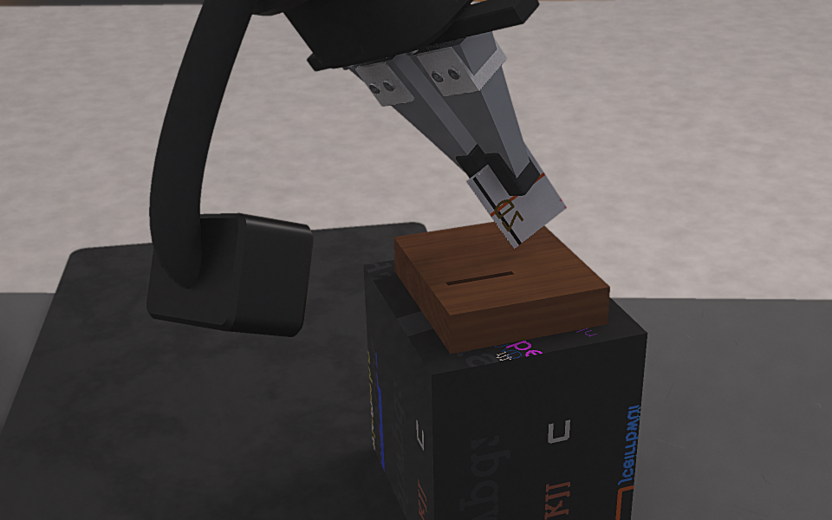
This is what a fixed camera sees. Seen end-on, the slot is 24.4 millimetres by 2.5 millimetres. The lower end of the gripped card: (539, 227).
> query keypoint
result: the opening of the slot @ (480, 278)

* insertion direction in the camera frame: [0.02, 0.90, 0.44]
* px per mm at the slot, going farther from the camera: 1.3
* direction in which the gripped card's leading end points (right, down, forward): [0.55, 0.71, 0.45]
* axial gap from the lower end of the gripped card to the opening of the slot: 9 mm
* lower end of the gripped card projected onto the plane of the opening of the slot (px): (539, 249)

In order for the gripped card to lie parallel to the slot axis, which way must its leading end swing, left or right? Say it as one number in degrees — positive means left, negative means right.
31

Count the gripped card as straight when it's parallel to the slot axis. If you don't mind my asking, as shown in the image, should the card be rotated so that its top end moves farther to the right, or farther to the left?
Its top end should move 31° farther to the right.

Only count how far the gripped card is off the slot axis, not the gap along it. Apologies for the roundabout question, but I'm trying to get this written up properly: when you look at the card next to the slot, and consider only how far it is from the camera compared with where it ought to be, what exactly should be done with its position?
Move it closer to the camera

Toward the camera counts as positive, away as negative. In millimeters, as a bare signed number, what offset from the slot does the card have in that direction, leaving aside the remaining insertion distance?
-24

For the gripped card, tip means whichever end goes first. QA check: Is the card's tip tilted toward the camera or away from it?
The tip is tilted 9° away from the camera.

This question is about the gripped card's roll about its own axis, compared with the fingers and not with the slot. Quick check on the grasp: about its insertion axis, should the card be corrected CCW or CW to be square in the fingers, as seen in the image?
CCW

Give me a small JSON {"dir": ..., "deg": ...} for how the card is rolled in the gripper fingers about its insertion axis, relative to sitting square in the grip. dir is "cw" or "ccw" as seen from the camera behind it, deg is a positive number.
{"dir": "cw", "deg": 27}
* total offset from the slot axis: 31 mm
